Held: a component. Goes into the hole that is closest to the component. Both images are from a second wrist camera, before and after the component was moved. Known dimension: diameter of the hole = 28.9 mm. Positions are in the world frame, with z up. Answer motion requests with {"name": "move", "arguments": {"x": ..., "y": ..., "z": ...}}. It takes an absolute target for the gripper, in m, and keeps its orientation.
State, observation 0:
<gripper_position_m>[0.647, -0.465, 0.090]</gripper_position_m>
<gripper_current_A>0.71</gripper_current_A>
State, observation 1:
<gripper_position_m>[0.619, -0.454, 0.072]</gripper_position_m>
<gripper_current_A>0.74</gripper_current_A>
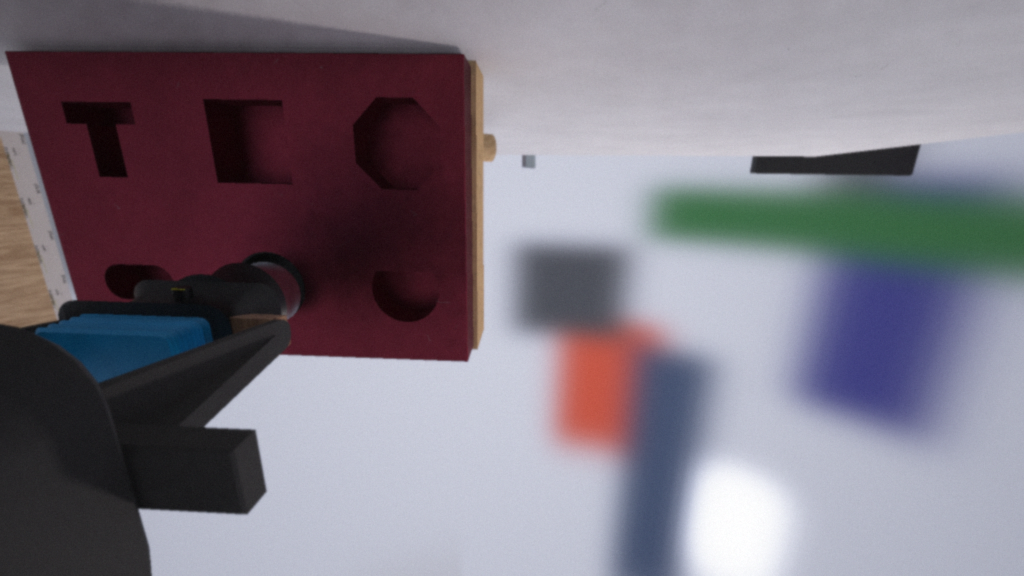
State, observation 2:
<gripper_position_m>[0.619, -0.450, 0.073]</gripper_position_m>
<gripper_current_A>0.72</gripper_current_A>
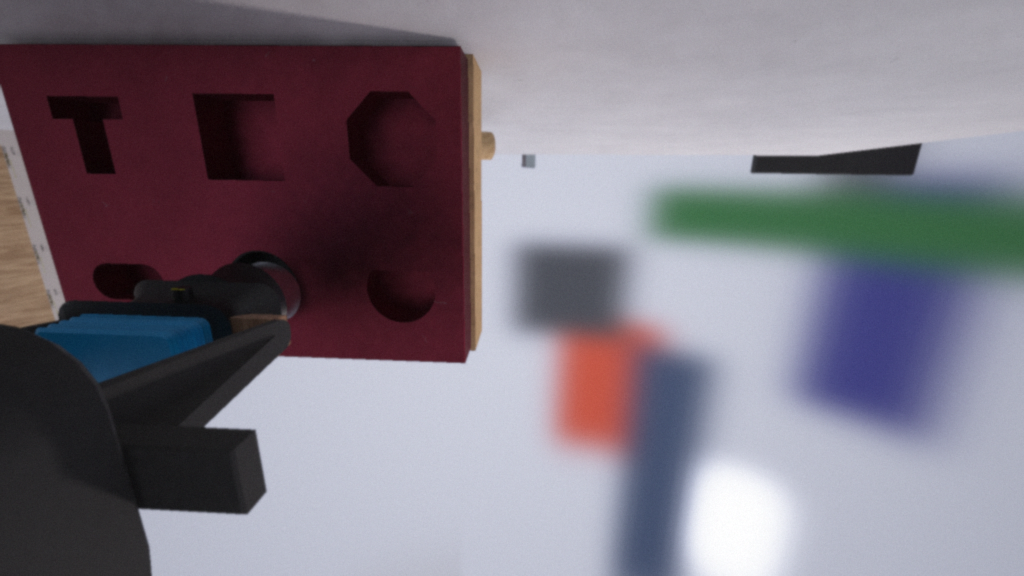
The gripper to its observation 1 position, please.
{"name": "move", "arguments": {"x": 0.619, "y": -0.454, "z": 0.072}}
